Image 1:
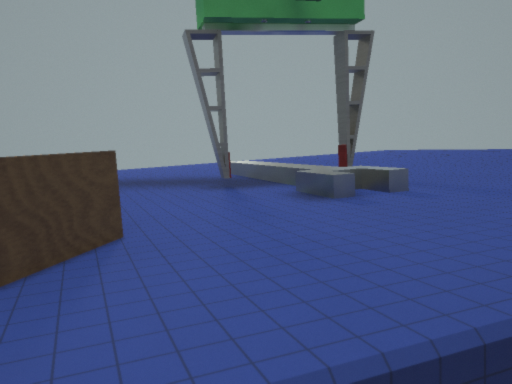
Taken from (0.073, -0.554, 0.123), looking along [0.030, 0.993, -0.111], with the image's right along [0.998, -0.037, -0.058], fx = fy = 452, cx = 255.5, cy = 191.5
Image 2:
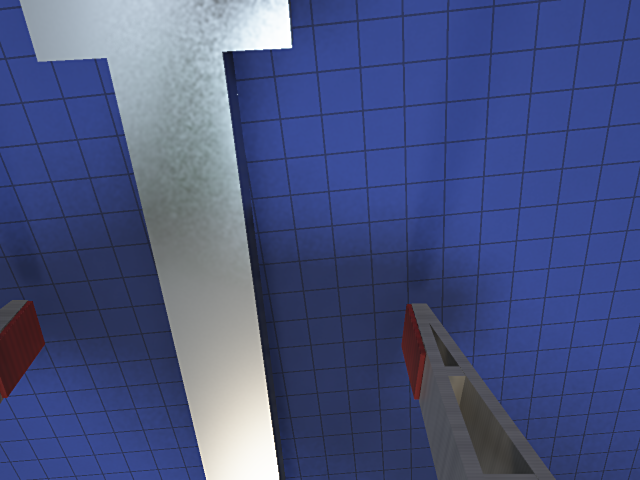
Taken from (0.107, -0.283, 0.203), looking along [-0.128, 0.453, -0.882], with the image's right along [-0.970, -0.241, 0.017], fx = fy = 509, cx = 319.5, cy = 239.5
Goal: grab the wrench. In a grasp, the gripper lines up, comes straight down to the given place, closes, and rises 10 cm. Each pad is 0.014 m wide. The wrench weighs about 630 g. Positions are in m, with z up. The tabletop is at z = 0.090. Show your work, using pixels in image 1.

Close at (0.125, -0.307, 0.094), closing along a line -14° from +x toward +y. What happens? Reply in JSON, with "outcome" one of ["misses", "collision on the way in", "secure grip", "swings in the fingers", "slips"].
Open fingertips: (252, 191) and (425, 185)
Their height above the table: 0.004 m
Way in: clear.
The fingers overlap it by 0.008 m from their tips.
Width at the pads: 0.020 m
Once gripped, the pads press on it about 15° from head-on.
Weight: about 630 g
Center of mass: (288, 173), 0.111 m horizontally from the middle of where it's gripped
That's more twist than the pads can resist.
Answer: {"outcome": "swings in the fingers"}
